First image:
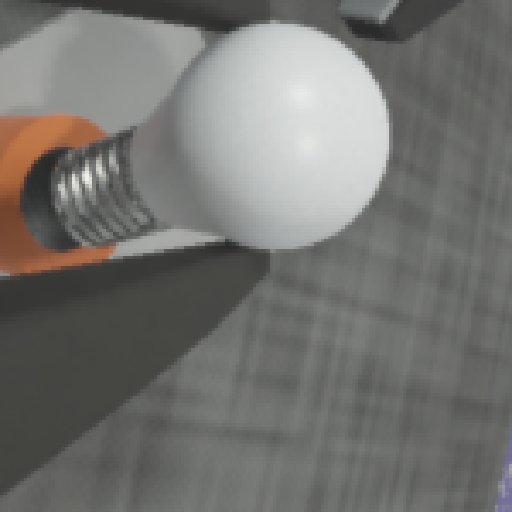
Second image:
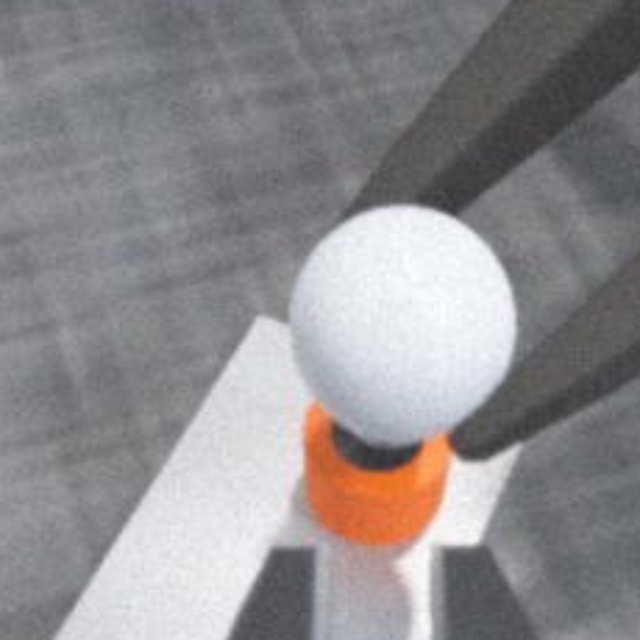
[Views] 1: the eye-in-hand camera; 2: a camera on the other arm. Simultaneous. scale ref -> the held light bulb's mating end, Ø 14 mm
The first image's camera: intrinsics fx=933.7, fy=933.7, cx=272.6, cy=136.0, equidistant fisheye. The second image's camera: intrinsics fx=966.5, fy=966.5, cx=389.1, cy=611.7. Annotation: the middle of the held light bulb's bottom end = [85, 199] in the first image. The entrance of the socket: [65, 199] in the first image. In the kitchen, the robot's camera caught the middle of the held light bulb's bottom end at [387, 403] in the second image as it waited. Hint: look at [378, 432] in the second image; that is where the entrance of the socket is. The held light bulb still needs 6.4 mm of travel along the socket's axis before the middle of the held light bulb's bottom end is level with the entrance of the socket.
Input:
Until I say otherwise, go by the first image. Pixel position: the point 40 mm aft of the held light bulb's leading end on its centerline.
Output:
[350, 111]
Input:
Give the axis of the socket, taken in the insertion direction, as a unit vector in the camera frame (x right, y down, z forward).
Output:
[-0.74, 0.00, 0.67]
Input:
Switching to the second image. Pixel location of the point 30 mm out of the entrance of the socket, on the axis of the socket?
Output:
[386, 291]
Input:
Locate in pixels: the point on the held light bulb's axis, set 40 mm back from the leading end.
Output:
[408, 294]
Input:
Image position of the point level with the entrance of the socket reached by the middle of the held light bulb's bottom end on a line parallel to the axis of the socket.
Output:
[385, 429]
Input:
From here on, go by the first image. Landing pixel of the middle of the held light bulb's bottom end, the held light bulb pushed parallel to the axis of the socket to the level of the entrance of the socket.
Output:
[58, 197]
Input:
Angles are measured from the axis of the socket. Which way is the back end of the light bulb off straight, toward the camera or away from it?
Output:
Away from the camera, by 10.6°.
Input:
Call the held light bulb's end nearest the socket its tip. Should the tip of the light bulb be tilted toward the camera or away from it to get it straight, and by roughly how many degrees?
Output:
Away from the camera, 10.6°
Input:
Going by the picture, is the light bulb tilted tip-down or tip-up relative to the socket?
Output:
tip-down
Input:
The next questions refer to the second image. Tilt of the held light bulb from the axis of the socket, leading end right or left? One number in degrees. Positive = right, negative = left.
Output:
-1.9
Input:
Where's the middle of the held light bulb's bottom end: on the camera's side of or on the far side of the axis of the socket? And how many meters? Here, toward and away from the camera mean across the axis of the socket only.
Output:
Far side, 0.0006 m
